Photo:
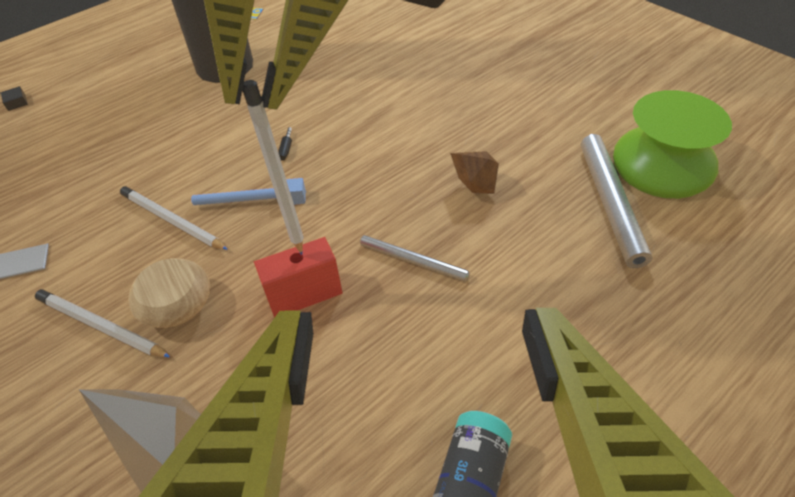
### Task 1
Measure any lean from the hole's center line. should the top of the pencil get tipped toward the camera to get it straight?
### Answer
yes
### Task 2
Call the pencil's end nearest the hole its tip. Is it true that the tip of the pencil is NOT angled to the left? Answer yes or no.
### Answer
yes
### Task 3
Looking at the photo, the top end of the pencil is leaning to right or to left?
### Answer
left
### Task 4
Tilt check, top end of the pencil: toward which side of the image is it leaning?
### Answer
Left
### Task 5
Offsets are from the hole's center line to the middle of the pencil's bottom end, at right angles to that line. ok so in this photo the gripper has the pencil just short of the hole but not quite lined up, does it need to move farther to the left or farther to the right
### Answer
farther to the left
